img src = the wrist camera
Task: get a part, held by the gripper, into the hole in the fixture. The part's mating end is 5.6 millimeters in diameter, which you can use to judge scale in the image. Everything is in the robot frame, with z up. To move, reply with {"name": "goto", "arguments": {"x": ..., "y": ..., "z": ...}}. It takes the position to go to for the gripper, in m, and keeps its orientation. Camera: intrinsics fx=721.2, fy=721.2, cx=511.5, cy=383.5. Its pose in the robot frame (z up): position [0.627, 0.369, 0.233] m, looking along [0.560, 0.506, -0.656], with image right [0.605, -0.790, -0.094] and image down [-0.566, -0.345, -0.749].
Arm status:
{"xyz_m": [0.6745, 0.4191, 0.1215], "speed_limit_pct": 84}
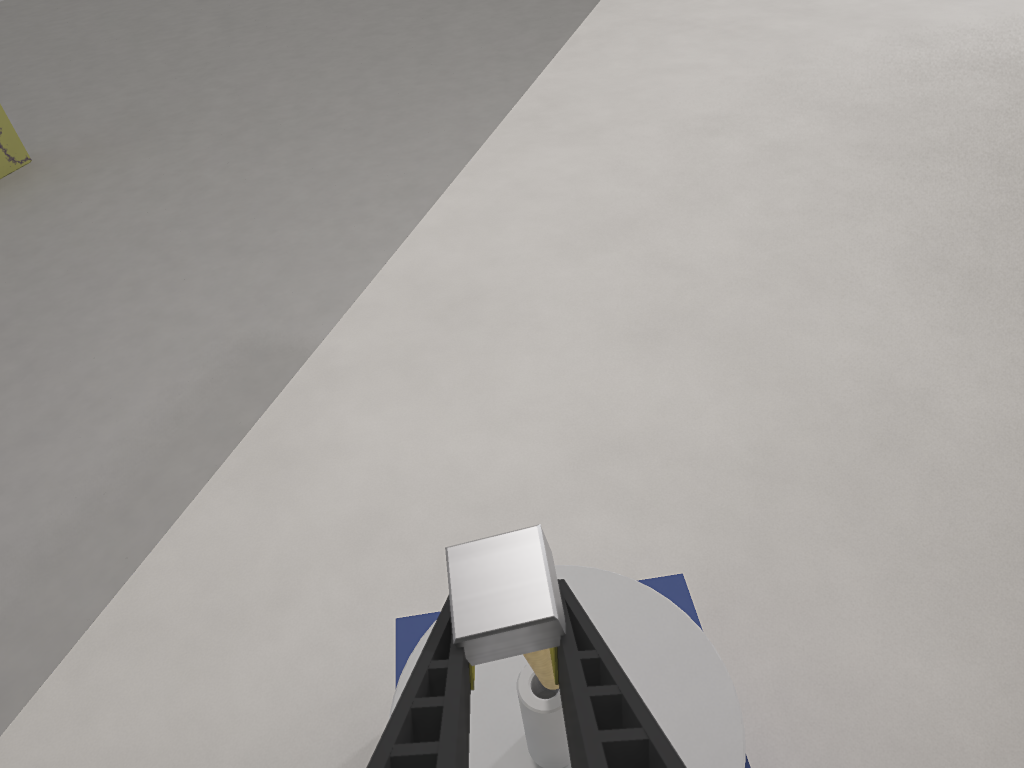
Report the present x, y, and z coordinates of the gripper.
[0.6745, 0.4191, 0.1215]

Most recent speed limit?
84%

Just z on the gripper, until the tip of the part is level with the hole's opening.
{"name": "goto", "arguments": {"x": 0.6745, "y": 0.4191, "z": 0.1147}}
